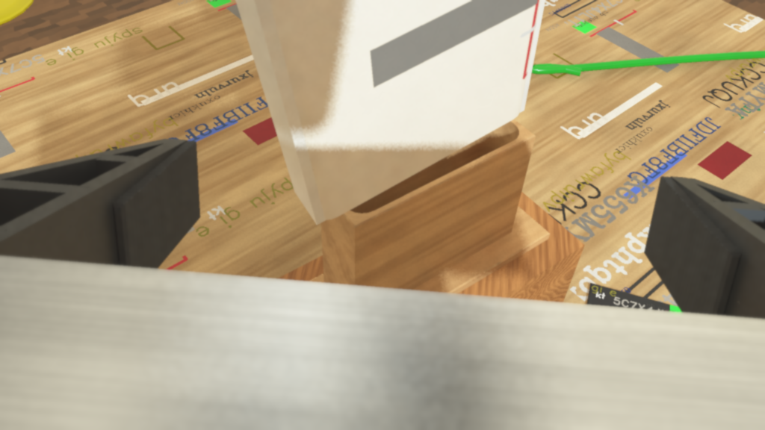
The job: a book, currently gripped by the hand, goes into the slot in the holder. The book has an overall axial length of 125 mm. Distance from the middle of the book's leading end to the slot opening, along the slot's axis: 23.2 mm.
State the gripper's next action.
Tilt the book's top 3 degrees to the right and 13 degrees away from the viewer, pivoting on its lower end. Turn it 4 degrees anticlockwise, as seen from its top. Shift the book 6 mm to the right and 22 mm away from the viewer. Then slide it straight in.

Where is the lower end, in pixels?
(414, 149)

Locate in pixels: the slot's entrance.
(432, 160)

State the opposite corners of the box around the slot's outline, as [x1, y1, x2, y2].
[328, 110, 527, 219]

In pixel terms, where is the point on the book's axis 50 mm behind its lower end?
(410, 10)

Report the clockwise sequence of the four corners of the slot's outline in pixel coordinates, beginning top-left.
(328, 188), (496, 110), (527, 134), (356, 219)

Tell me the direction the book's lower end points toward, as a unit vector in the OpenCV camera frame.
[0.05, 0.51, 0.86]

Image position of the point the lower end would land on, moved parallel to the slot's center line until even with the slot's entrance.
(409, 207)
